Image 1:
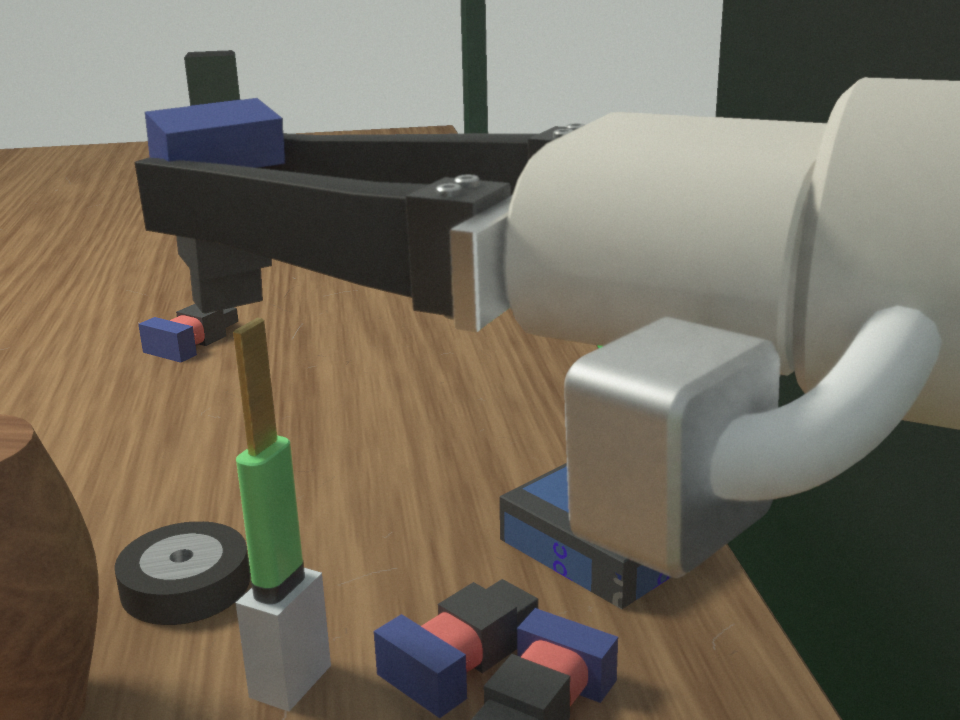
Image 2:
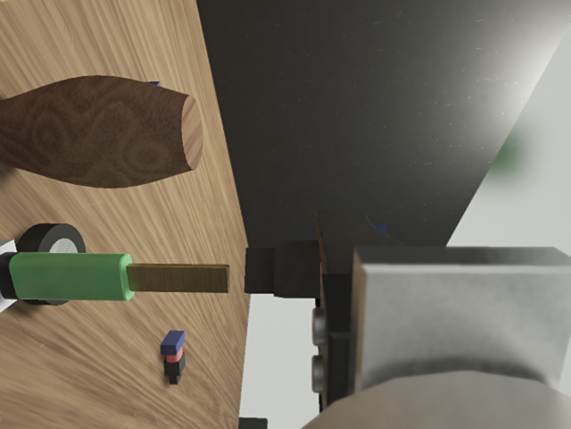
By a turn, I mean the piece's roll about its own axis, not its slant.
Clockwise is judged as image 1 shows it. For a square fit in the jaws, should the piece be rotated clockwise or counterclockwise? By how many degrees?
counterclockwise, 31°
